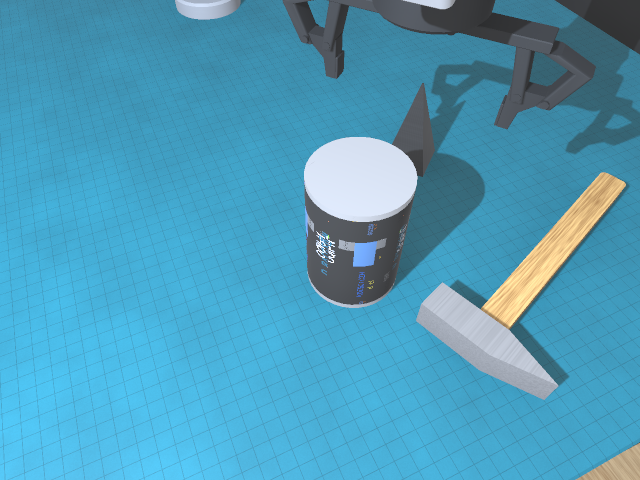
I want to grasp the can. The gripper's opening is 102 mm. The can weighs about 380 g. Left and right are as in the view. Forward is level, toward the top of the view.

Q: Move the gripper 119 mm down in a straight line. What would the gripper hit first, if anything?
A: The can
